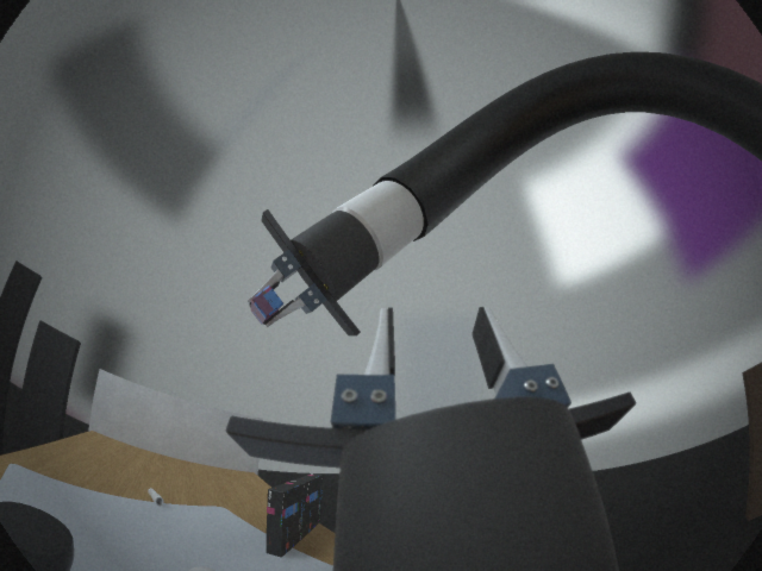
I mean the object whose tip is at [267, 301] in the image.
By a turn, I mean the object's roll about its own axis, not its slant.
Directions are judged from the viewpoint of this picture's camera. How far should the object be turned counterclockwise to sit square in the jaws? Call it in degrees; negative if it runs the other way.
0
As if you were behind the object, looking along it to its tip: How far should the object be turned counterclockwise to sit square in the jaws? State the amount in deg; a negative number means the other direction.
0
